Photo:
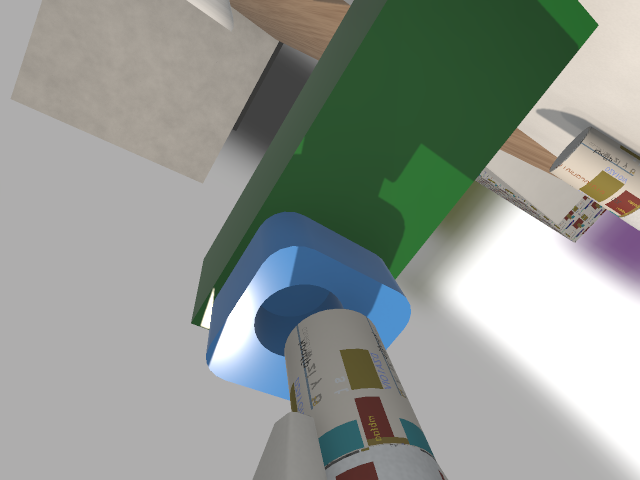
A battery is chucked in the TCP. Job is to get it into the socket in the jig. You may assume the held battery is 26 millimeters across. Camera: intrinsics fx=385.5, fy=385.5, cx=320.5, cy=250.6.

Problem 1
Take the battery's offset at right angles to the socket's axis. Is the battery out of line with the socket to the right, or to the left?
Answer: right
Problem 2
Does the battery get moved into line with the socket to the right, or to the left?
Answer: left
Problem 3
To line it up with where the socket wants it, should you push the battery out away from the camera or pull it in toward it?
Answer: Pull in
